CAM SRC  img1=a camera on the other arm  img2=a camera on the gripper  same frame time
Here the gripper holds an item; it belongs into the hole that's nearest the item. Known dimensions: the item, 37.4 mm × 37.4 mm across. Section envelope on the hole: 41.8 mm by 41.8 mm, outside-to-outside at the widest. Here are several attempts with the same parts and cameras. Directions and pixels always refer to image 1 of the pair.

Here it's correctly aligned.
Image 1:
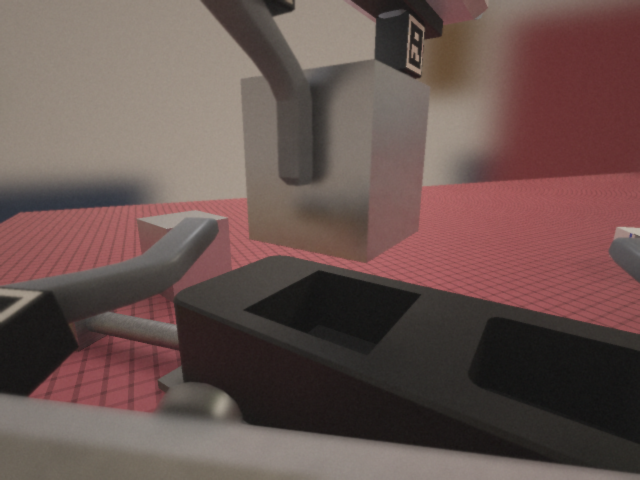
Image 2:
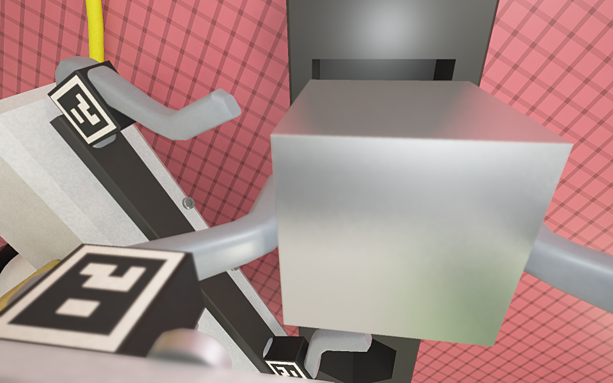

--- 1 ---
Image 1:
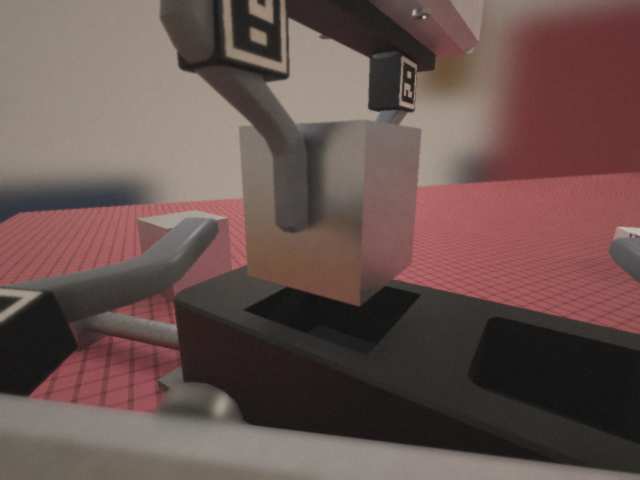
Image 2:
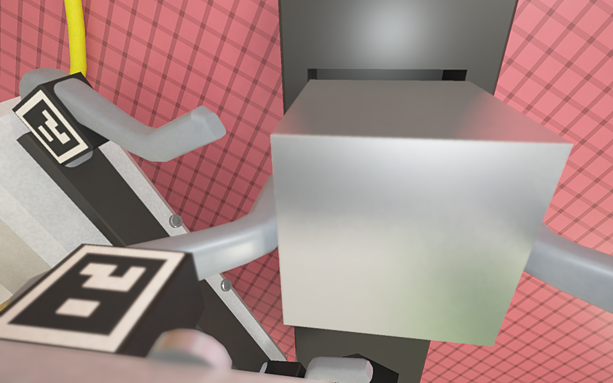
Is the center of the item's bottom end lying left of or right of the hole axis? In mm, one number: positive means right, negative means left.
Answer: -1.1
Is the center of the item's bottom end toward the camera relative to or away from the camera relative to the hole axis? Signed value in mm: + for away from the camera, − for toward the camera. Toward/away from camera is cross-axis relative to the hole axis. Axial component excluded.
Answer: 0.6
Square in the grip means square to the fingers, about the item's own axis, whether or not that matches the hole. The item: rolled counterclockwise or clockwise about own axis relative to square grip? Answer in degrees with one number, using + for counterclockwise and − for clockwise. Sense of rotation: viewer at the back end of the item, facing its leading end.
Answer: 0
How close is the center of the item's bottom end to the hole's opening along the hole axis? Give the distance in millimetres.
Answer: 10.7 mm
